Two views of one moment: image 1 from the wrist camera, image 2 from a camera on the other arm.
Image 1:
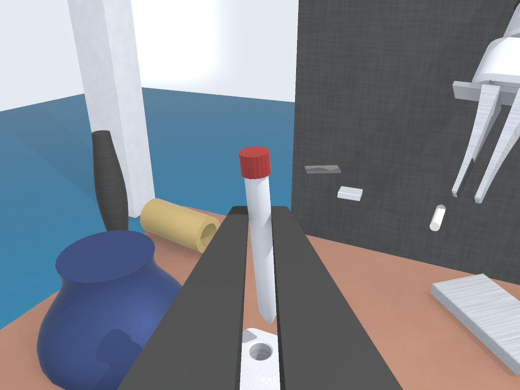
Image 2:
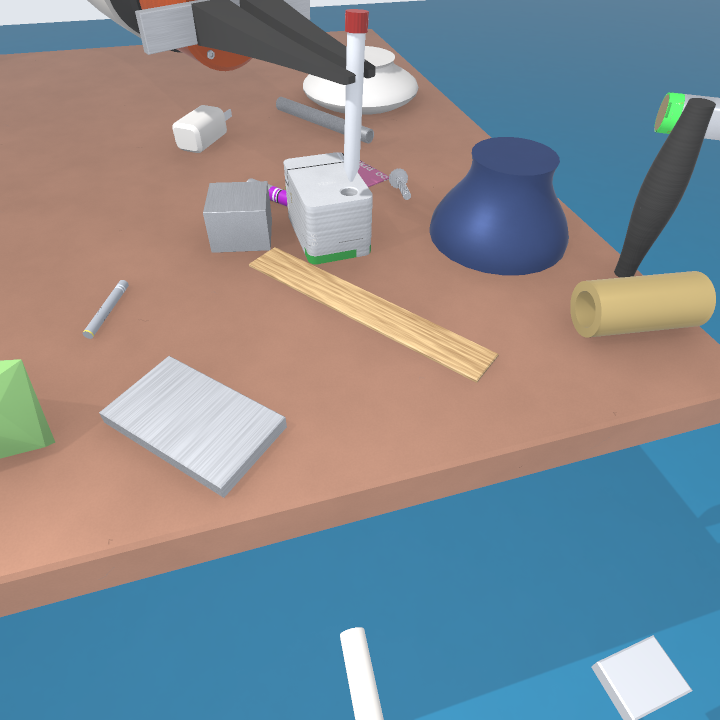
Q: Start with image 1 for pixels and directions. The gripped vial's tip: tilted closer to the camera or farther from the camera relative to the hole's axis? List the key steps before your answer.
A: Tip at (269, 322)
50 mm back along its center line: (261, 229)
If it were straight, that would be at (271, 226)
The difference has a component of 2.6 px closer to the camera
At about 1.23 px/mm, that's 2.6 / 1.23 = 2.1 mm
Its upper end leans asin(2.1 / 50) = 2° that way, so its tip points farther from the camera
Answer: Farther
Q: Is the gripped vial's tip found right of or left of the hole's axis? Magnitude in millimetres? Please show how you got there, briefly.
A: Tip at (269, 322), hole at (260, 350)
Gap along the axis ≈ 10.7 mm
Pushed straight in, it lands at (269, 339)
Its miss has a component of 9.2 px right
Scale that way ≈ 2.16 px/mm
Offset = 9.2 / 2.16 = 4.3 mm
Answer: Right, 4.3 mm
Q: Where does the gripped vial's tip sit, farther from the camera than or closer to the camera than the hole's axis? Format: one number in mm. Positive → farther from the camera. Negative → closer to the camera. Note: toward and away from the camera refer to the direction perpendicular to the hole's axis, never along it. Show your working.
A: Image 1: tip at (269, 322), hole at (260, 350)
Image 2: tip at (351, 180), hole at (349, 191)
Let g be the gap along the axis, d the offset away from image 1's camera, and s the offset to the right in image 1
s ≈ 4.3 mm
In image 1 it looks 12.1 mm out along the axis: 0.69 g + 0.72 d - 0.01 s = 12.1
In image 2 it looks 5.7 mm out along the axis: 0.88 g - 0.36 d - 0.31 s = 5.7
Solving: g = 10.7 mm, d = 6.6 mm
Answer: 6.6
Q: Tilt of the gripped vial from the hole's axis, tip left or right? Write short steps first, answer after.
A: Tip at (269, 322)
50 mm back along its center line: (261, 229)
If it were straight, that would be at (271, 226)
The difference has a component of 9.8 px left
At about 2.48 px/mm, that's 9.8 / 2.48 = 4.0 mm
Its upper end leans asin(4.0 / 50) = 5° that way, so its tip points right
Answer: Right
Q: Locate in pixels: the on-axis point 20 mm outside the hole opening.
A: (260, 316)
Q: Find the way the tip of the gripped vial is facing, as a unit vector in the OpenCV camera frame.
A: [0.08, 0.89, 0.46]
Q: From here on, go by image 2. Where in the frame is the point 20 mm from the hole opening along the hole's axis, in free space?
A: (349, 159)
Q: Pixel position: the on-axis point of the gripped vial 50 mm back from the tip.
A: (354, 87)
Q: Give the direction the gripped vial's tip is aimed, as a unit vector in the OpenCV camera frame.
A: [-0.04, 0.76, 0.65]
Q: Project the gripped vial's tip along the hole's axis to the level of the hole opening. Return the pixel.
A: (351, 197)
